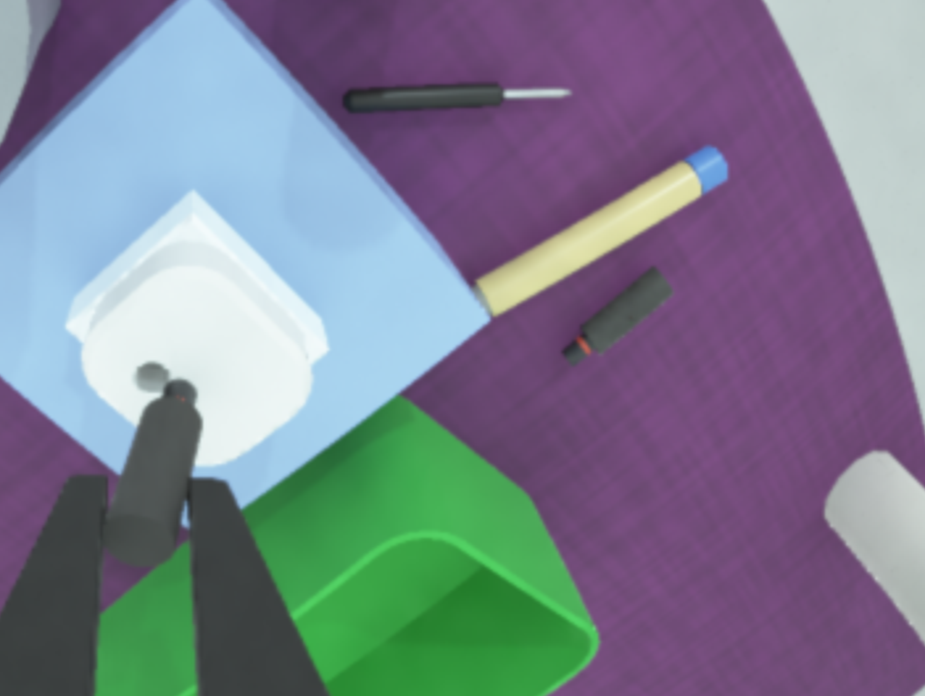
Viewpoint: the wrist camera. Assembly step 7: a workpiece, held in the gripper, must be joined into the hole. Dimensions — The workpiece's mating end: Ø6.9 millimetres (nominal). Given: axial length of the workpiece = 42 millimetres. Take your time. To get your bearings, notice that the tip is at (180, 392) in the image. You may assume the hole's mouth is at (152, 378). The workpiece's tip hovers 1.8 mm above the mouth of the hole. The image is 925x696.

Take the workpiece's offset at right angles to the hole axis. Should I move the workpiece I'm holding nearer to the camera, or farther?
I should move it nearer.
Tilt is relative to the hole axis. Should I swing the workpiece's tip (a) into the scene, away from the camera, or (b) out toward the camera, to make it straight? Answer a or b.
a
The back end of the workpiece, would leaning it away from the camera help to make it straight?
No
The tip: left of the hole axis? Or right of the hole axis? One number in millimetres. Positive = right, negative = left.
5.8
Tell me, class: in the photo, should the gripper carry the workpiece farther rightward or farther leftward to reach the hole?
It should carry it farther leftward.
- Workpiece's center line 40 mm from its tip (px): (140, 532)
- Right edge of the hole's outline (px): (170, 380)
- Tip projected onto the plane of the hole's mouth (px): (180, 387)
